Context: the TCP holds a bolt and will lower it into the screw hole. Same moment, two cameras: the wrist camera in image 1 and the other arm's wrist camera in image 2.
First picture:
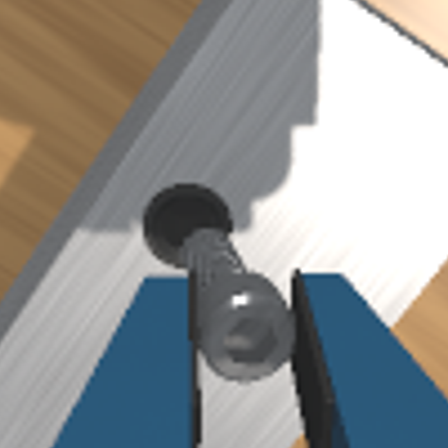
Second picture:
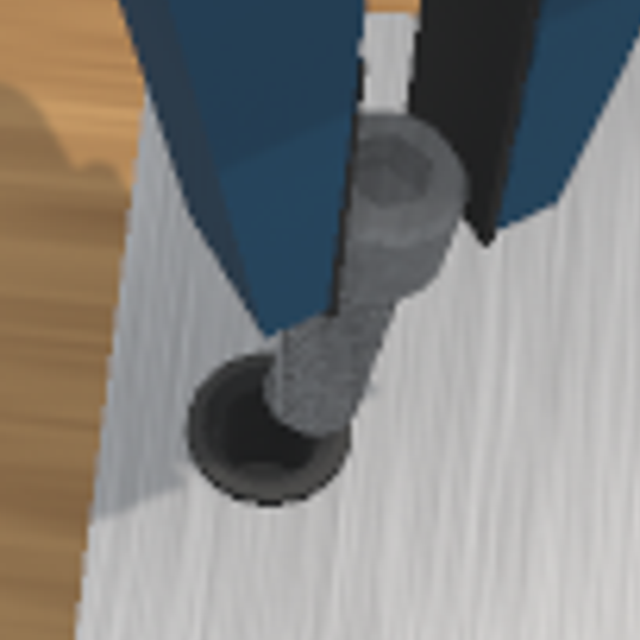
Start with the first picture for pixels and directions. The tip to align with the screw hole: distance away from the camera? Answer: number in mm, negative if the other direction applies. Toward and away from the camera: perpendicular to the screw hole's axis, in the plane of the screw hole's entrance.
-1.7
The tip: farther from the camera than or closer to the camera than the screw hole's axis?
farther
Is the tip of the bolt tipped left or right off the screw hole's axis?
left
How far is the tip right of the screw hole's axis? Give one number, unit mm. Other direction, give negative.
2.7
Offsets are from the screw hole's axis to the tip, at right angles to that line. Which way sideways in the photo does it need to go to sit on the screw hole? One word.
left
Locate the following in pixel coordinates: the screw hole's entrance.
[187, 228]
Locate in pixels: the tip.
[206, 251]
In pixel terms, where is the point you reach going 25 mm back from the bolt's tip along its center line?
[243, 326]
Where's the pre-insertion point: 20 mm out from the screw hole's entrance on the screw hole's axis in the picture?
[188, 286]
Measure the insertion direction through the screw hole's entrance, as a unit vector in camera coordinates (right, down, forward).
[0.00, -0.34, 0.94]
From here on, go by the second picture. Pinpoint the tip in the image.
[312, 396]
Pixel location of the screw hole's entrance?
[269, 425]
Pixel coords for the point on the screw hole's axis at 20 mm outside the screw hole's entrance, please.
[281, 301]
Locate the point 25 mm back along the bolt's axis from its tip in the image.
[376, 206]
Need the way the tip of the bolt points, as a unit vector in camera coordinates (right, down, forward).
[-0.08, 0.46, 0.88]
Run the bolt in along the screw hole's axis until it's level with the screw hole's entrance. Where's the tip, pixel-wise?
[308, 426]
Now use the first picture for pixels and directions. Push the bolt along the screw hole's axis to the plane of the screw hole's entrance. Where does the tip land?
[205, 238]
